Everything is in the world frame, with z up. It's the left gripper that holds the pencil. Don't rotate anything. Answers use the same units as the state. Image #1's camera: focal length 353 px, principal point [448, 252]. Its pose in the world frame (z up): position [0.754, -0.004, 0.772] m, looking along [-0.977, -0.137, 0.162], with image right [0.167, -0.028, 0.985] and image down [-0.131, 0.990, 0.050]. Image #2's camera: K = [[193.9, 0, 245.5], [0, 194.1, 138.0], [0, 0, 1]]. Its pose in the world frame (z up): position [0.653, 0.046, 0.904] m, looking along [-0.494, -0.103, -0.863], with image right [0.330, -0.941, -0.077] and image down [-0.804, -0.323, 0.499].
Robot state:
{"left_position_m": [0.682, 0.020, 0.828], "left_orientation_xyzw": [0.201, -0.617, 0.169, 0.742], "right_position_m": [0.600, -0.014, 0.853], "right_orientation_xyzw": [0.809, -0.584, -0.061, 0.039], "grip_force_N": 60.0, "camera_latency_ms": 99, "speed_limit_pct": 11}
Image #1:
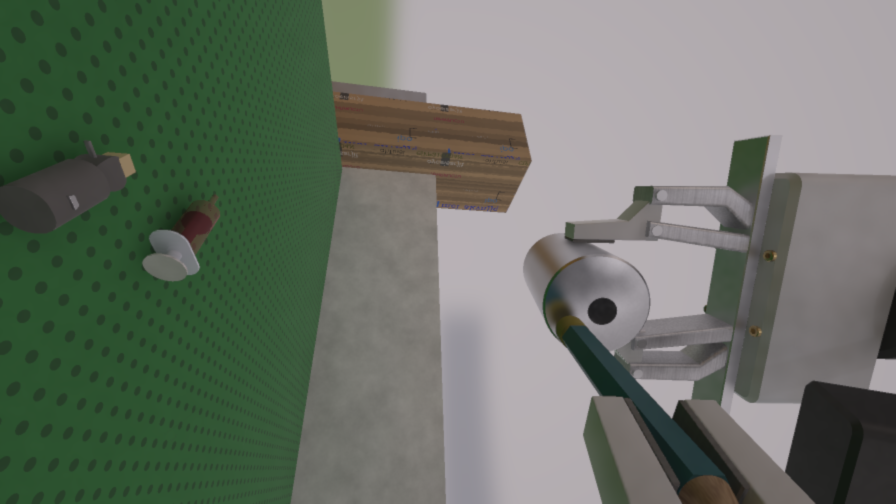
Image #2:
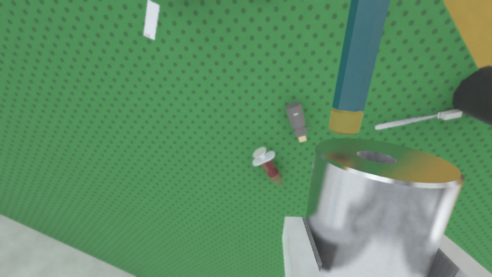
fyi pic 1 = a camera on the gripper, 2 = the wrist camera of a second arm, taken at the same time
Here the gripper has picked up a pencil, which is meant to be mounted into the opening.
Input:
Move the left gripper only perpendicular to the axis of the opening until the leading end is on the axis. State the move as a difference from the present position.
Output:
[0.005, -0.005, 0.012]
